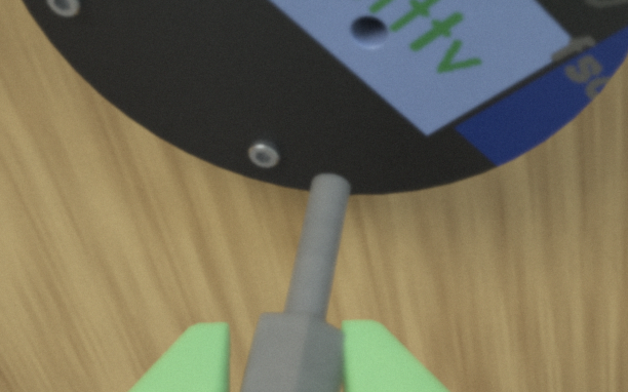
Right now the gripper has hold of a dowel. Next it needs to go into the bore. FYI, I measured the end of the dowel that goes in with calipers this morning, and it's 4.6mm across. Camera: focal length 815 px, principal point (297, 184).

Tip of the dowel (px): (331, 186)
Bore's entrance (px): (369, 32)
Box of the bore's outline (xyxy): [350, 16, 387, 47]
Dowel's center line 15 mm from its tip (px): (308, 295)
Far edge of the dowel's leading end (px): (327, 196)
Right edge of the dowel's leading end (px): (349, 190)
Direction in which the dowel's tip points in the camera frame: [0.19, -0.79, 0.59]
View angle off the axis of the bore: 38°

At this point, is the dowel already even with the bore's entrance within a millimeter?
No
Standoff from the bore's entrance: 24 mm
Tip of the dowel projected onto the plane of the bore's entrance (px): (364, 63)
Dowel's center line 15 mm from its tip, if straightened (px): (303, 287)

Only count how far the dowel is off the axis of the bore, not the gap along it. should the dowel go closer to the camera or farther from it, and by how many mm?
closer to the camera, 5 mm

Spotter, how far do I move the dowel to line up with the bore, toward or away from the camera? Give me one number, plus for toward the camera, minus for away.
+5 mm

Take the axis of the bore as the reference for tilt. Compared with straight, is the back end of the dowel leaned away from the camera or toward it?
Away from the camera

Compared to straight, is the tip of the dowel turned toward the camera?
Yes

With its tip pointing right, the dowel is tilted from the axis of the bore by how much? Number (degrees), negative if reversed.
-3
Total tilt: 6°
